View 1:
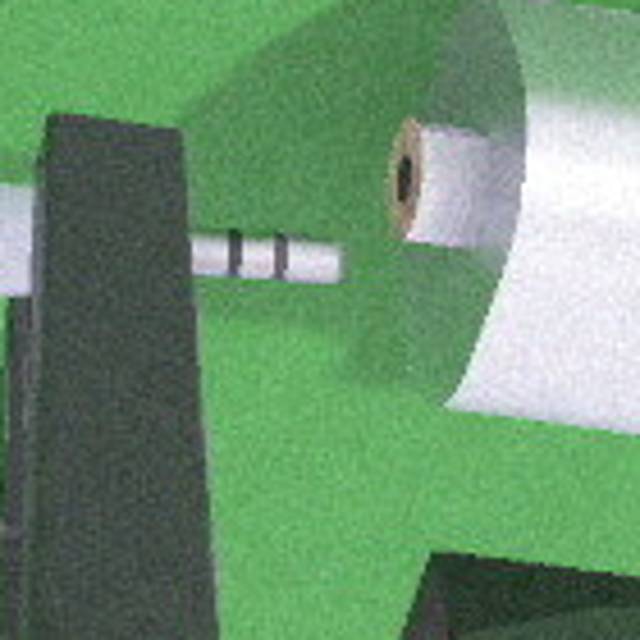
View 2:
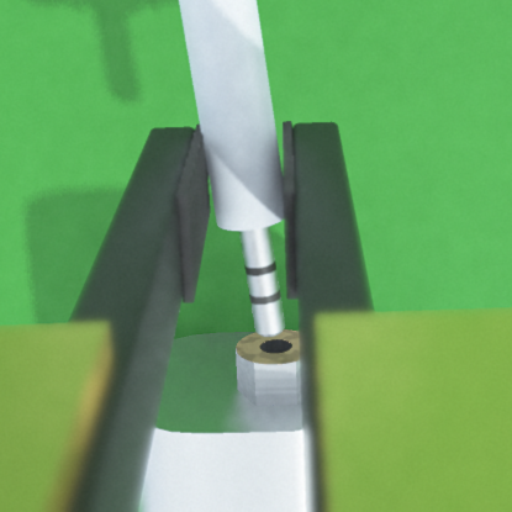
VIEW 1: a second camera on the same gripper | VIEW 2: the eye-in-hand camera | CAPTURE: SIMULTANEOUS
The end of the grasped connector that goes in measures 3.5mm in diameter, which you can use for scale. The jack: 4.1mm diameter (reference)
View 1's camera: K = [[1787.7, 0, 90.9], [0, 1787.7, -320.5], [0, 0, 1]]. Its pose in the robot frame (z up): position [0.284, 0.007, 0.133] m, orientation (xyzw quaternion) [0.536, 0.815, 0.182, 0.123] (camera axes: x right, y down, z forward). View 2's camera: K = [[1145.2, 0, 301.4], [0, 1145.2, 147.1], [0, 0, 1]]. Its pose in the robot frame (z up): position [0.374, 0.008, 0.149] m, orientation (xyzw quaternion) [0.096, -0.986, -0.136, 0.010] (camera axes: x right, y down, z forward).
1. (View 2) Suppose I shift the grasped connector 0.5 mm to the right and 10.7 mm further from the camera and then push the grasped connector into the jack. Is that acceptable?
Not yet. Swing the grasped connector's tail end 6° to the right, pivoting on its tip. Then make that move, and guide it straight in.
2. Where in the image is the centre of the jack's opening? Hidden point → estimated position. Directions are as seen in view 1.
(404, 178)
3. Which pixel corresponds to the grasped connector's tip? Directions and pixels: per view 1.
(338, 259)
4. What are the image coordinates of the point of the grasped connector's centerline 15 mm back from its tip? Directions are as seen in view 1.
(144, 247)
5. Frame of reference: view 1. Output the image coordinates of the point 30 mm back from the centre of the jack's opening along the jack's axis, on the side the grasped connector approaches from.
(46, 124)
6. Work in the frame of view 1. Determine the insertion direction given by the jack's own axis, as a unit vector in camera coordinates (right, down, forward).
[0.98, 0.17, 0.07]
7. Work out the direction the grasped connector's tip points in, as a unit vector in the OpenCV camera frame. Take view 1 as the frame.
[1.00, 0.07, 0.02]
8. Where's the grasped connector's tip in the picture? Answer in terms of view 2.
(271, 332)
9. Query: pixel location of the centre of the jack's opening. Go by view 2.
(276, 346)
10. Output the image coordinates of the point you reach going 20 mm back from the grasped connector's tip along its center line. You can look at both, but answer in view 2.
(244, 166)
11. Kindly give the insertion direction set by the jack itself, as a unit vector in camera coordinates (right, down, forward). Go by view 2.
[0.03, 0.96, 0.27]
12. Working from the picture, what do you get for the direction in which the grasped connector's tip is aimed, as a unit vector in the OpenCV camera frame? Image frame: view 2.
[0.14, 0.96, 0.26]
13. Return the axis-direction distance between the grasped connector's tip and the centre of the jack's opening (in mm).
6.9
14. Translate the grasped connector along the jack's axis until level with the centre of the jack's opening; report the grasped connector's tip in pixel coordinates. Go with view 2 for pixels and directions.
(273, 386)
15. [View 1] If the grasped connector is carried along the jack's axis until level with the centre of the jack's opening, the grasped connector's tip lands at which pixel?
(426, 272)
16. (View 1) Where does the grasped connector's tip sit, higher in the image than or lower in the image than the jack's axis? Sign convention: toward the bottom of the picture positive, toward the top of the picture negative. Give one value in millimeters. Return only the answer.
6.9
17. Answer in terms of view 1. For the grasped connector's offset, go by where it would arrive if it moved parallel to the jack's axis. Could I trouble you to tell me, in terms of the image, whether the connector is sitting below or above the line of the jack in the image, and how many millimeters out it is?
Below, 6.9 mm
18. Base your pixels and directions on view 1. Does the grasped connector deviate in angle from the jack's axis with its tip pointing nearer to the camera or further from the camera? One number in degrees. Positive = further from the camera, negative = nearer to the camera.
-4
